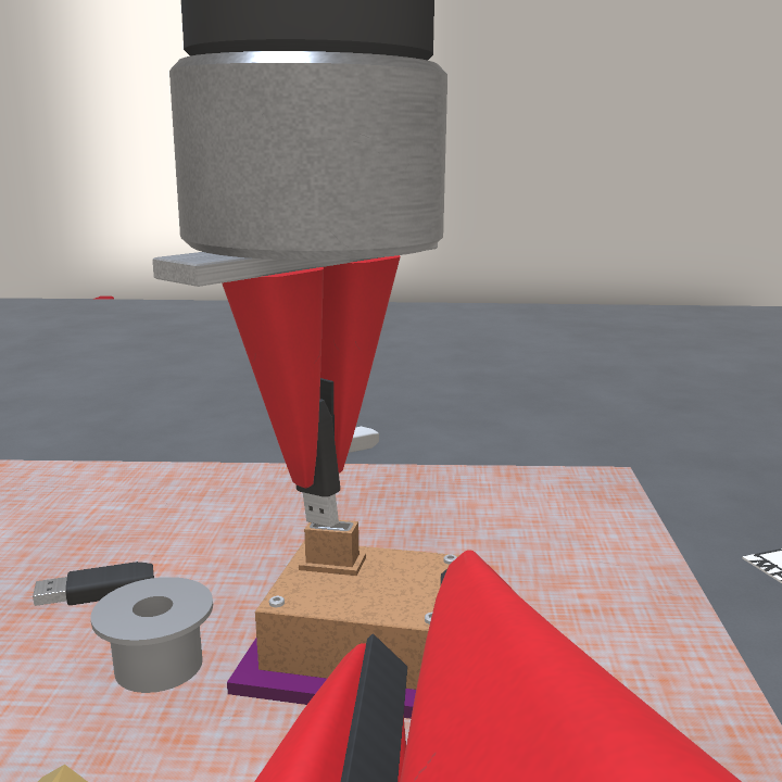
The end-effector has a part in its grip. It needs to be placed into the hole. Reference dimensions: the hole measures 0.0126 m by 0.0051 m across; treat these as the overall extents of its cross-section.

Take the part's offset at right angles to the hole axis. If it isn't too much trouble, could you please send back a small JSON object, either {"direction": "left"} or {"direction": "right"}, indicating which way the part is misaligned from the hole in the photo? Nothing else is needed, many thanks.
{"direction": "left"}

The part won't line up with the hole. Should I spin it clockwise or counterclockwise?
Spin it 26.8° counterclockwise.

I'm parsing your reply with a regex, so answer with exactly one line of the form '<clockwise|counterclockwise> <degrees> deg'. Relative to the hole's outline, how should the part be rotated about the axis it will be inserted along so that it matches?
counterclockwise 26.8 deg

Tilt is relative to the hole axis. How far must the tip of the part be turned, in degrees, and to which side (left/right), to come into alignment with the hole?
4.8 degrees, left

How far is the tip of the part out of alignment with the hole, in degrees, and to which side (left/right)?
4.8 degrees, right

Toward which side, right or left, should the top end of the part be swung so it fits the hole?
right

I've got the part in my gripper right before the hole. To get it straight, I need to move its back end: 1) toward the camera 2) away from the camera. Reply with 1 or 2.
1

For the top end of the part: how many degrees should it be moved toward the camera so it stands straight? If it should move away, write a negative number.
+3.0°

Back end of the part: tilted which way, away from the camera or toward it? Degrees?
Away from the camera, 3.0°
